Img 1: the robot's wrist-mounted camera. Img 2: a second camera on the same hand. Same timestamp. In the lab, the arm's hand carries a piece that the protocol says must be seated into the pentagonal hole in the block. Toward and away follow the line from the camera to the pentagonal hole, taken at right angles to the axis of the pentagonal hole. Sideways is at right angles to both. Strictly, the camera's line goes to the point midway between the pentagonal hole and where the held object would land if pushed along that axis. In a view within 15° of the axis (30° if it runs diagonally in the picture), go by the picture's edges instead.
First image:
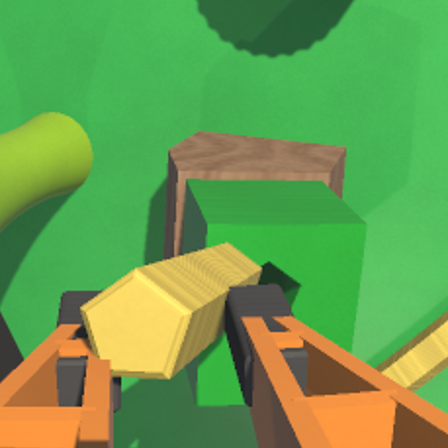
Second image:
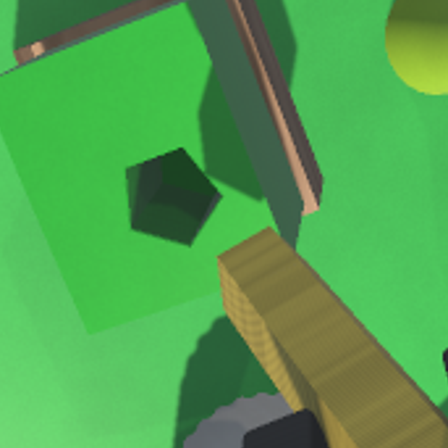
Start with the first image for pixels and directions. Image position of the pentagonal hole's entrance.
(265, 297)

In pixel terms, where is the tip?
(228, 278)

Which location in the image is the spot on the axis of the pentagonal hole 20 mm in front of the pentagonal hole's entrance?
(286, 336)

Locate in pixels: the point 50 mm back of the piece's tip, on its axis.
(169, 310)

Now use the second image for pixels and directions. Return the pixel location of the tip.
(257, 270)

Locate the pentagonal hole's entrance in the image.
(169, 197)

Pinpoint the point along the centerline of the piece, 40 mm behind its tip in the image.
(374, 418)

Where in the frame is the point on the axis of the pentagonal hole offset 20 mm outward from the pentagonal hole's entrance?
(145, 234)

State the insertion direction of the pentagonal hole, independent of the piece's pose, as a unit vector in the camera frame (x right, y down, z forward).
[0.01, -0.20, 0.98]

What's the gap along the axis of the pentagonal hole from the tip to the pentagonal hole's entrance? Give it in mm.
16.6 mm

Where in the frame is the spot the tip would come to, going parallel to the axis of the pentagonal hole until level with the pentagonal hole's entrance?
(267, 236)

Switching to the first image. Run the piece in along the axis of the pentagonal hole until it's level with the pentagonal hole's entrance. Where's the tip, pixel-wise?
(215, 250)

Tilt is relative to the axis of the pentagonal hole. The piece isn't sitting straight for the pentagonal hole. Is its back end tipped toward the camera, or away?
Toward

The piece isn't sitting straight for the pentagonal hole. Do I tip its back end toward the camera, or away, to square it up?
Away

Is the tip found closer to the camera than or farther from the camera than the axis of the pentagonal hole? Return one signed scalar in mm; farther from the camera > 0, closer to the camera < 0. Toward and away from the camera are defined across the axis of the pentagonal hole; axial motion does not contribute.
-15.3

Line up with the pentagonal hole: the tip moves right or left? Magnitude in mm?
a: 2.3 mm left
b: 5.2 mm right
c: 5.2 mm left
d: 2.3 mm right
b

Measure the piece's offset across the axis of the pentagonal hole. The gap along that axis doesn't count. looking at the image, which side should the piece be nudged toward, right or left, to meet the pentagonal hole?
right

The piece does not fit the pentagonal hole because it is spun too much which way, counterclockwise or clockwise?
counterclockwise

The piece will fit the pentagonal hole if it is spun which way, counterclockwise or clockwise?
clockwise

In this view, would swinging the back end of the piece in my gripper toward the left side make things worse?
Yes
